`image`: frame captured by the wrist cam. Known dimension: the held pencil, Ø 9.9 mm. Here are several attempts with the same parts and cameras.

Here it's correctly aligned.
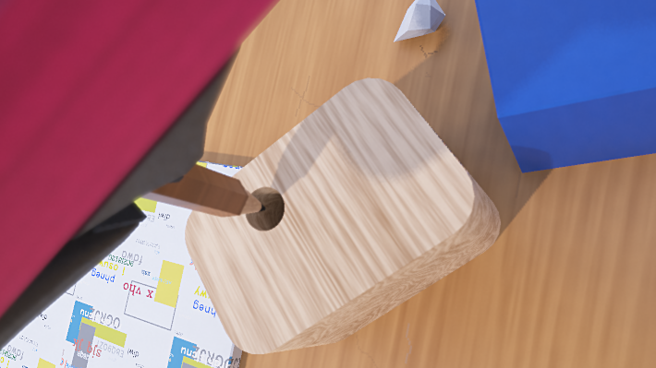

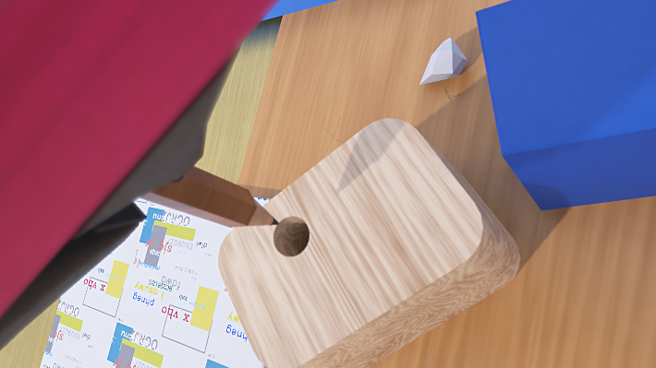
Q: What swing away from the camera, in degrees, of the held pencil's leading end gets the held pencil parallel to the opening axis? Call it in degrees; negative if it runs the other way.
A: 0.0
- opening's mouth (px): (290, 236)
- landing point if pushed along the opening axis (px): (308, 235)
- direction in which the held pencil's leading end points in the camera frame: [0.58, 0.29, 0.76]
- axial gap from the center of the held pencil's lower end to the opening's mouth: 17.4 mm

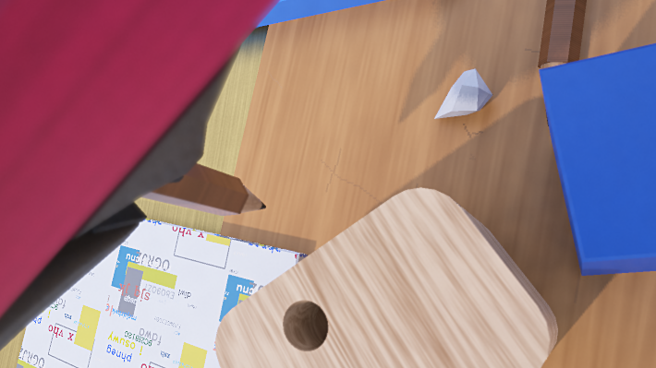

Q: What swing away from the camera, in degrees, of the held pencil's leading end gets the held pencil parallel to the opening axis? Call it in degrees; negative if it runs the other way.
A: 0.0
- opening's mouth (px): (305, 325)
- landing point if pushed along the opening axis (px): (264, 206)
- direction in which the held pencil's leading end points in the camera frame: [0.52, 0.22, 0.82]
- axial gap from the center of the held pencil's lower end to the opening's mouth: 0.2 mm

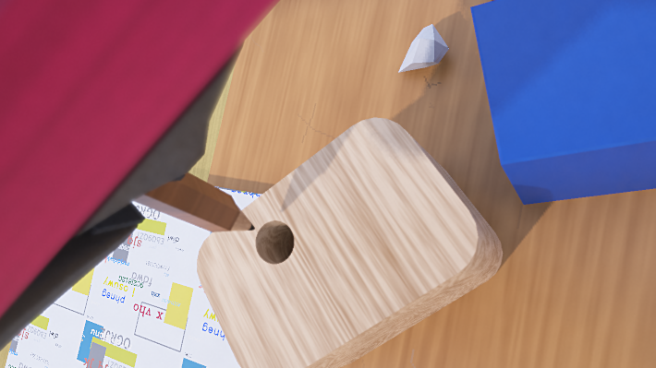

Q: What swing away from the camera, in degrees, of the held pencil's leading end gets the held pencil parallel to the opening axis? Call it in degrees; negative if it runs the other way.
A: -1.5
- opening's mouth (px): (274, 242)
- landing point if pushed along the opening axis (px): (267, 231)
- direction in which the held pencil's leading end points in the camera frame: [0.48, 0.32, 0.82]
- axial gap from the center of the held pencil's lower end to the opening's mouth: 8.5 mm

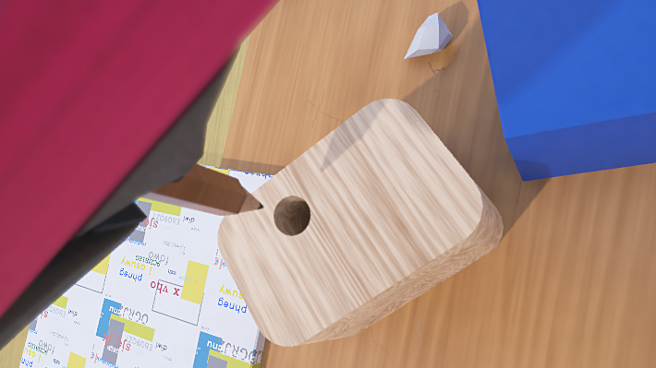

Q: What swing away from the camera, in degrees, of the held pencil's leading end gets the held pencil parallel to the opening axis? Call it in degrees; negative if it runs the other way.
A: -0.2
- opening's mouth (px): (291, 215)
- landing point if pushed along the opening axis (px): (291, 215)
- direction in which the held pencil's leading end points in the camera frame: [0.51, 0.22, 0.83]
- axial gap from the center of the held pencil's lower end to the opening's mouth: 19.0 mm

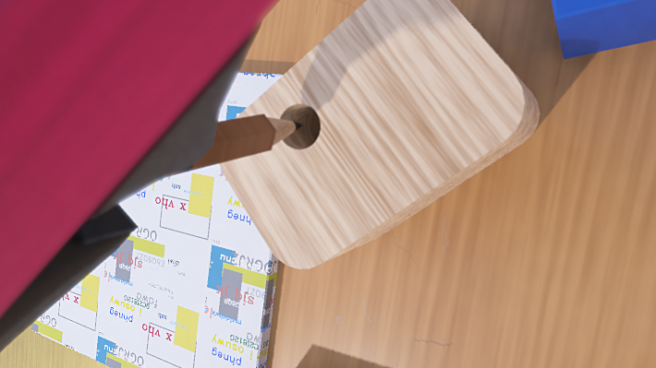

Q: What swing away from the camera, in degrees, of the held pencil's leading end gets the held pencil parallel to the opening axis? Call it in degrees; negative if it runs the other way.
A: 7.7
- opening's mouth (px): (299, 126)
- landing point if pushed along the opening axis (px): (300, 124)
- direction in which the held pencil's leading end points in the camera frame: [0.65, -0.15, 0.75]
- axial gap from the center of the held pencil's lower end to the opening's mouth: 0.2 mm

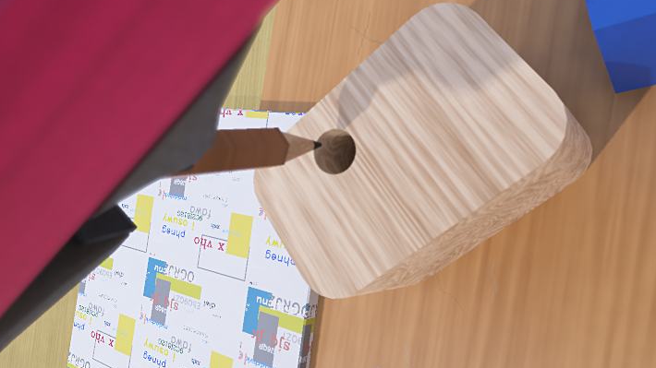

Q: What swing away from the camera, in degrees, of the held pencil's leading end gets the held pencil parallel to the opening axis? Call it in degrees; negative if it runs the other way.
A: 6.7
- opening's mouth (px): (334, 151)
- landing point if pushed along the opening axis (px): (330, 147)
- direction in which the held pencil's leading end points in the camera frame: [0.74, -0.05, 0.68]
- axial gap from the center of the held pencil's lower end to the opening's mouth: 5.3 mm
